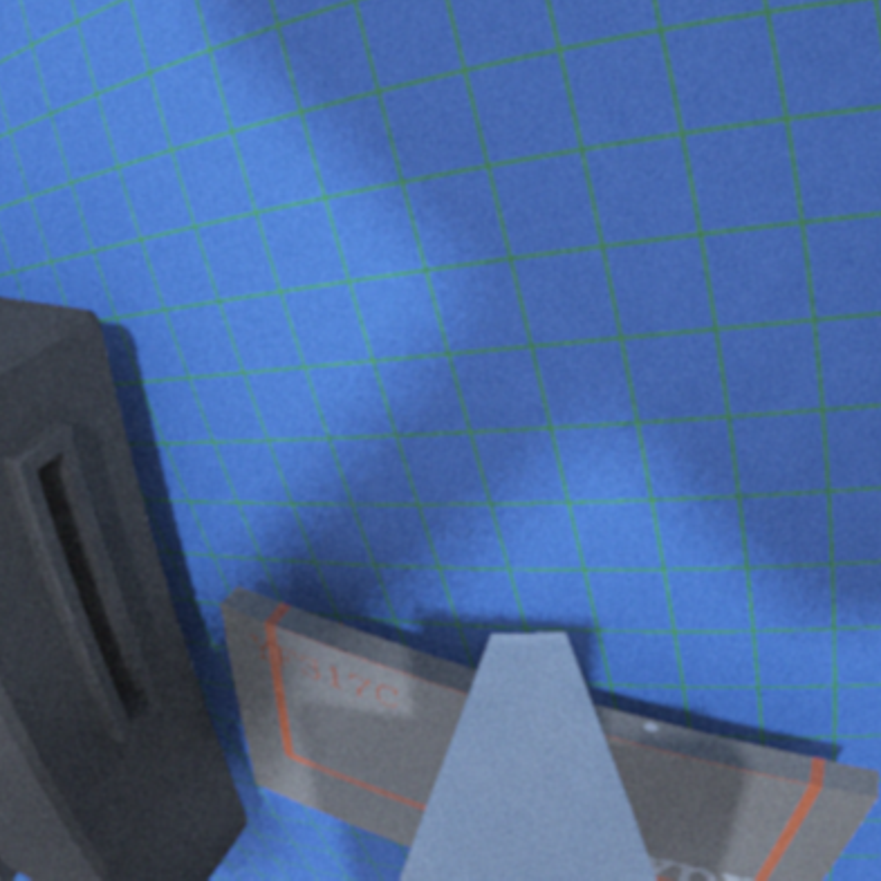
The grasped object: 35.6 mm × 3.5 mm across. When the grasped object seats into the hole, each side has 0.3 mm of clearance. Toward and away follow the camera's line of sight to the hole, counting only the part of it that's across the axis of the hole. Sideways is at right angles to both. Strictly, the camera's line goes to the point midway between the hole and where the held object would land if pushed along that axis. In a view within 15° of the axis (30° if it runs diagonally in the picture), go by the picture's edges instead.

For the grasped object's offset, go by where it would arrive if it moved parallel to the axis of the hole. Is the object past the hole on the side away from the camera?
Yes
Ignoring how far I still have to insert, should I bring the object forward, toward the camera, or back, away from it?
I should bring it forward.
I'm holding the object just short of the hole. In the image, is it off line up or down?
down
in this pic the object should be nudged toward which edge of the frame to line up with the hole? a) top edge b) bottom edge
a
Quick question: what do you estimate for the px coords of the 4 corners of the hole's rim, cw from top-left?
[35, 470], [63, 450], [149, 703], [130, 725]
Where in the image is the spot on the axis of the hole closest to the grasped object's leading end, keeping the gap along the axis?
[149, 622]
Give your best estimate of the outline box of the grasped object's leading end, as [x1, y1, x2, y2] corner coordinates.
[219, 585, 267, 783]
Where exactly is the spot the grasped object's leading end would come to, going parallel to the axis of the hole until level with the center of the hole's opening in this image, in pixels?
[196, 677]
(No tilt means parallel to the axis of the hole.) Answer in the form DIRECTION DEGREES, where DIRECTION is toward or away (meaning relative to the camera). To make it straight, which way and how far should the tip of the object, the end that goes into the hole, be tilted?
away 4
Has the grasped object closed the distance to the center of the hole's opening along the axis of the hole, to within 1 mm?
no
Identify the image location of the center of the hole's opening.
[96, 602]
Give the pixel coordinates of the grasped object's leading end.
[245, 695]
